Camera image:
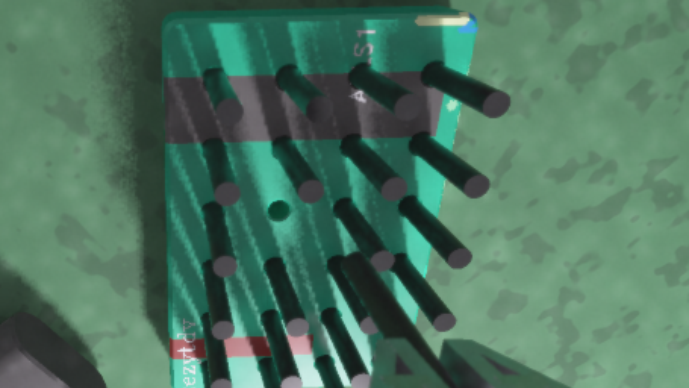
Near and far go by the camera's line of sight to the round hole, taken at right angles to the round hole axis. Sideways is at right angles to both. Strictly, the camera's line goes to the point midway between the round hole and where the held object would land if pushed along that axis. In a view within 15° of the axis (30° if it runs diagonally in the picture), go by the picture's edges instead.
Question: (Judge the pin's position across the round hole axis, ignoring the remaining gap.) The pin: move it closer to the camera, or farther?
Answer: Farther
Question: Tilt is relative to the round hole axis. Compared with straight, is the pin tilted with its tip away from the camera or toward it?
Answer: It's tilted with its tip toward the camera.
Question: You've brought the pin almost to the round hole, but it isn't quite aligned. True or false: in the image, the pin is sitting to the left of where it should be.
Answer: False
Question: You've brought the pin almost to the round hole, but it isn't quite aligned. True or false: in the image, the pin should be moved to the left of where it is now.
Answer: True
